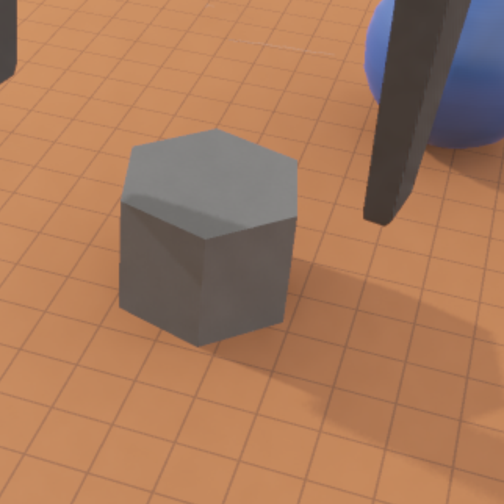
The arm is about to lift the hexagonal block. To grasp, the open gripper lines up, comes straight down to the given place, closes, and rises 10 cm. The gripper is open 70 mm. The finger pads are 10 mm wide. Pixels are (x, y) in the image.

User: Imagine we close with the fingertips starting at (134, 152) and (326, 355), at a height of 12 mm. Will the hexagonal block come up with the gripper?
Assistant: Yes
